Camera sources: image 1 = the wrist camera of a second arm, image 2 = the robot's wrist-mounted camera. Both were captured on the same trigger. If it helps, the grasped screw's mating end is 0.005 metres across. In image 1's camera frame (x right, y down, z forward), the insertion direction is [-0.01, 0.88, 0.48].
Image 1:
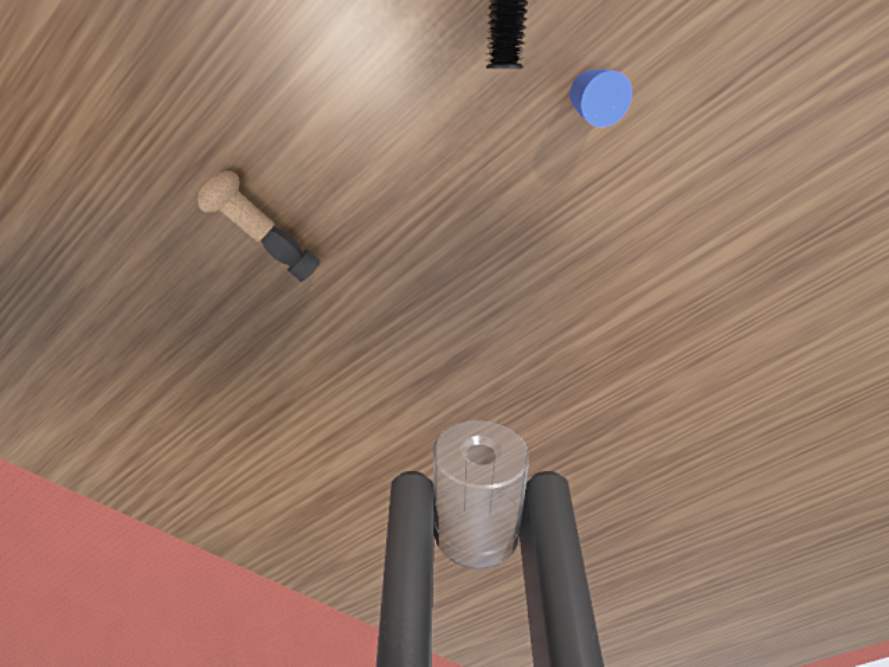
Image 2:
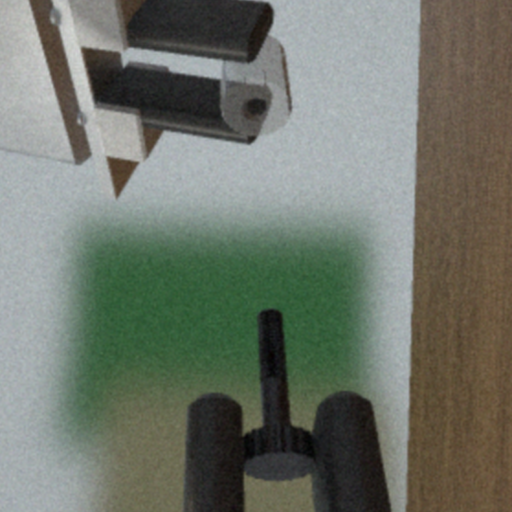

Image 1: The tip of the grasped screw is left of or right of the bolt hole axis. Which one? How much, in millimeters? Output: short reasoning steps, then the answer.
Tip at (504, 68), bolt hole at (481, 449)
Gap along the axis ≈ 64.4 mm
Pushed straight in, it lands at (481, 449)
Its miss has a component of 0.0 px left
Scale that way ≈ 5.15 px/mm
Offset = 0.0 / 5.15 = 0.0 mm
Answer: 0.0 mm

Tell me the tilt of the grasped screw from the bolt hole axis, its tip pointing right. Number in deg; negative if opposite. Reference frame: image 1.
0
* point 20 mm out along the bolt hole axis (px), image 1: (486, 363)
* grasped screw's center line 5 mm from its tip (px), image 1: (507, 21)
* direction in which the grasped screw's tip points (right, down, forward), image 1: [-0.01, 0.88, 0.48]
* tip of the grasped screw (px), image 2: (269, 315)
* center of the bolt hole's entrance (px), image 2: (256, 109)
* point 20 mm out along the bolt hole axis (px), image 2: (260, 159)
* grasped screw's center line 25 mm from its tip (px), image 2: (278, 445)
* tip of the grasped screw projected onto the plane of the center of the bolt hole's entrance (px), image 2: (256, 109)
